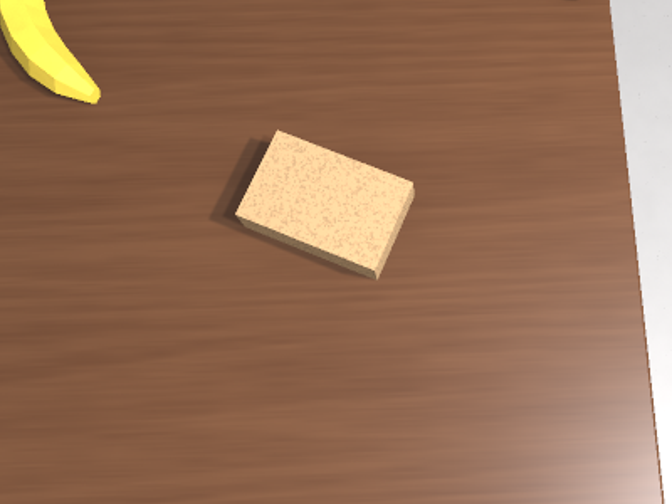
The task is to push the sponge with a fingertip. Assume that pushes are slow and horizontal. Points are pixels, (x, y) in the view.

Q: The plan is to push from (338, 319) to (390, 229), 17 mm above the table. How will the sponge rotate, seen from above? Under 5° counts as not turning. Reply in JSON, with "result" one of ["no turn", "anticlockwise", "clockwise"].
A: {"result": "anticlockwise"}
